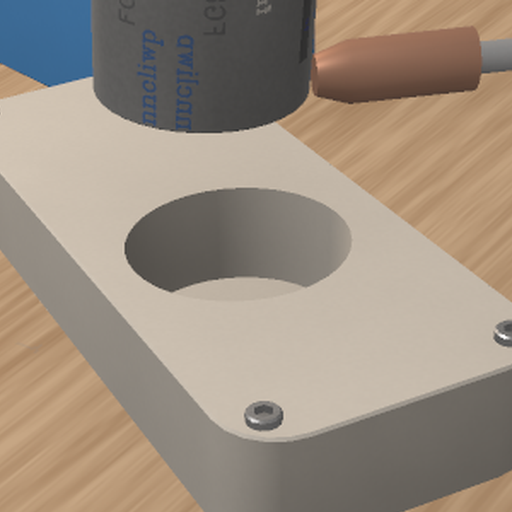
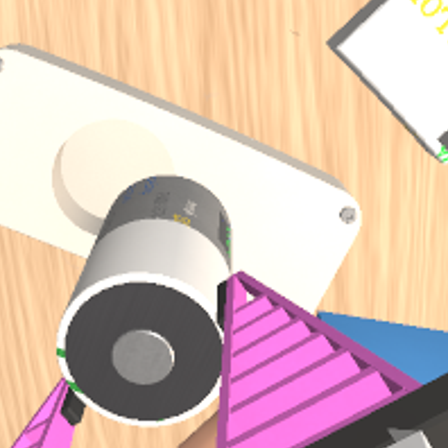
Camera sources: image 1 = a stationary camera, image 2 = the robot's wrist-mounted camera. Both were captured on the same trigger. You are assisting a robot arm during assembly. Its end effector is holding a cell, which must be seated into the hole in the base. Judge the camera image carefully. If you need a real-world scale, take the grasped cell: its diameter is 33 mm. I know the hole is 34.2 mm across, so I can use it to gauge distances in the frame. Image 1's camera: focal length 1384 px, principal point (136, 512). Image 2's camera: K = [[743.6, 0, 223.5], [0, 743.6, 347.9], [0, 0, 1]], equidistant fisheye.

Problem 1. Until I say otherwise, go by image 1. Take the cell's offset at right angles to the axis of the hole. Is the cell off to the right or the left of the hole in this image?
The left
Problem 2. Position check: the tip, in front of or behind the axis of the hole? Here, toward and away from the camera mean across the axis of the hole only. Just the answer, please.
behind
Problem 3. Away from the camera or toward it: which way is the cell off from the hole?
away
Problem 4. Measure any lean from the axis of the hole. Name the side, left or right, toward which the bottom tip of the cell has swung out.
left
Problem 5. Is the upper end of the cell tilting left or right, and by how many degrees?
Right, 4 degrees
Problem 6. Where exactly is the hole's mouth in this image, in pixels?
(237, 241)
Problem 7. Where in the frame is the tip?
(200, 87)
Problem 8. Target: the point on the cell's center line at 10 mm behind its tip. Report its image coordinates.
(202, 22)
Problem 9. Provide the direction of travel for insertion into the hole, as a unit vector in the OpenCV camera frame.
[0.07, 0.76, 0.64]
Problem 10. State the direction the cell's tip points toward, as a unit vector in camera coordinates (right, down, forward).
[0.00, 0.76, 0.65]
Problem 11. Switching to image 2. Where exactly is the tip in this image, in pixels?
(167, 235)
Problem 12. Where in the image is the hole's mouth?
(113, 179)
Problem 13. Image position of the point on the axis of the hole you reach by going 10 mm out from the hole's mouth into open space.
(109, 189)
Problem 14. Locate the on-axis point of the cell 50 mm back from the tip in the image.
(148, 327)
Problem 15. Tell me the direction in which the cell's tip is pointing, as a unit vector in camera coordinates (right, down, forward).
[0.01, -0.50, 0.87]
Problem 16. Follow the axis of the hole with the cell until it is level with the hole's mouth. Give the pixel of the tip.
(168, 216)
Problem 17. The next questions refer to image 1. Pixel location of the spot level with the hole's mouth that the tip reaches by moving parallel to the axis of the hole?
(205, 186)
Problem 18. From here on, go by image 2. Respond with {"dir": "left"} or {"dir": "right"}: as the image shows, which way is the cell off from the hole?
{"dir": "right"}
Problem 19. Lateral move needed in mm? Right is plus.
-17.0 mm
